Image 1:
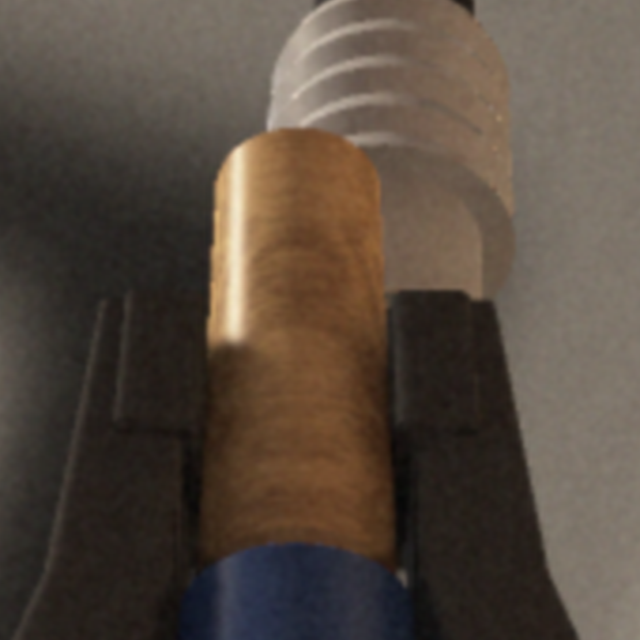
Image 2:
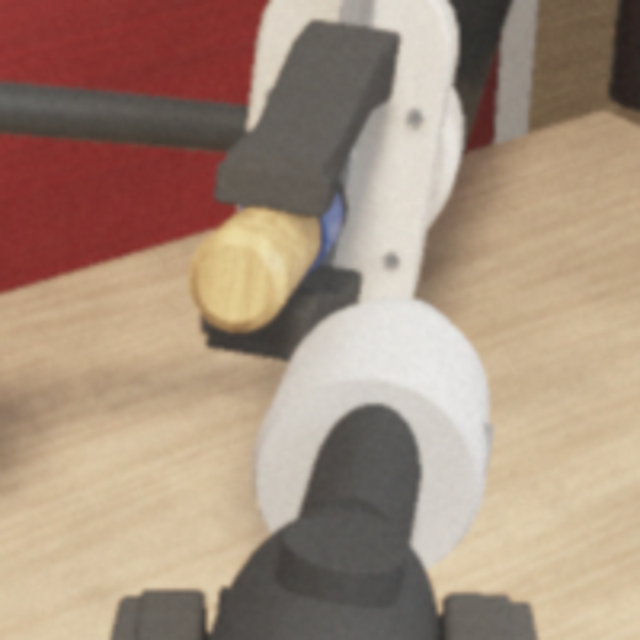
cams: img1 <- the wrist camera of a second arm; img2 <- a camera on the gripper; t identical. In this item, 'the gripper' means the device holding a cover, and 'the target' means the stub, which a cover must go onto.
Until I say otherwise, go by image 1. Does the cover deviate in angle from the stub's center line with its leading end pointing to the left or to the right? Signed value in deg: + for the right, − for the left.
-3
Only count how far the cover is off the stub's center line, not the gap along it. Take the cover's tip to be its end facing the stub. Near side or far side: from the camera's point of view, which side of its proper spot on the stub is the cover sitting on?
Far side
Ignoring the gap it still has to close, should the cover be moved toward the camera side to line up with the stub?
Yes
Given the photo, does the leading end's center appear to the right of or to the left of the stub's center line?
Right
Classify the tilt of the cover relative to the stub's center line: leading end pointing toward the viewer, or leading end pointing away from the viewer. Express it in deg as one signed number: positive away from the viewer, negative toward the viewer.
-1
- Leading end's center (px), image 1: [379, 364]
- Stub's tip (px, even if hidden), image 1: [298, 179]
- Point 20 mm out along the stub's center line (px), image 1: [298, 60]
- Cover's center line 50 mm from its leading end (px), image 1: [390, 98]
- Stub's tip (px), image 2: [234, 283]
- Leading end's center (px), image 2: [393, 368]
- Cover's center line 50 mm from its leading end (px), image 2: [367, 474]
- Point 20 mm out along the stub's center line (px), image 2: [213, 306]
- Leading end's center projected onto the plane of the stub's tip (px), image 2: [393, 367]
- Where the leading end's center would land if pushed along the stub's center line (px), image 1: [379, 370]
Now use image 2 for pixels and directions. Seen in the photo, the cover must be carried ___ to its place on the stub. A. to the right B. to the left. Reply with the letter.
B
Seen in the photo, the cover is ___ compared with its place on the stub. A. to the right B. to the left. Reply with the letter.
A
